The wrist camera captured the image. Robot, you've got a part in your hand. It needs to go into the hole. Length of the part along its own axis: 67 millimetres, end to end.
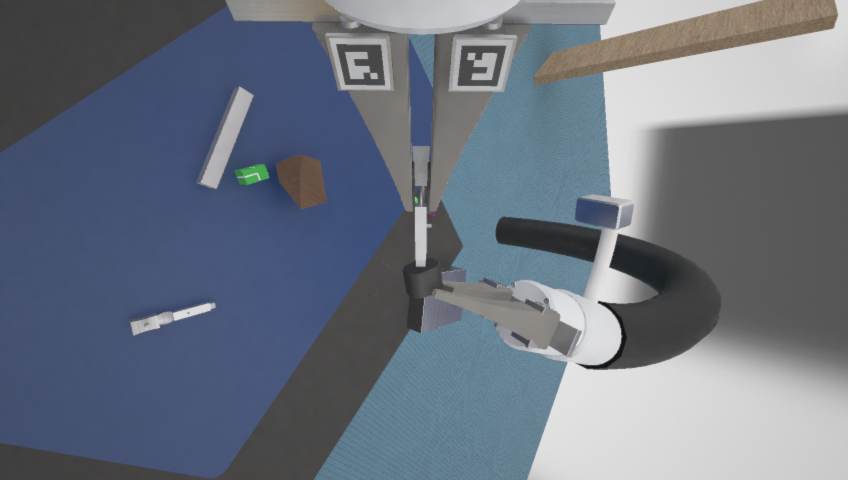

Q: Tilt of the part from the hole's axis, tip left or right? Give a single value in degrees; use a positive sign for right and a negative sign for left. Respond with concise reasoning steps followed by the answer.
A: Tip at [420, 264]
50 mm back along its center line: [421, 179]
If it were straight, that would be at [408, 181]
The difference has a component of 12.9 px right
At about 1.87 px/mm, that's 12.9 / 1.87 = 6.9 mm
Its tail end leans asin(6.9 / 50) = 8° that way, so its tip points left
Final answer: -8
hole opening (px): [421, 265]
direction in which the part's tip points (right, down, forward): [-0.01, 0.94, 0.35]
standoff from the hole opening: 2.5 mm
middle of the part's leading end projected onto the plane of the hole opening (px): [421, 268]
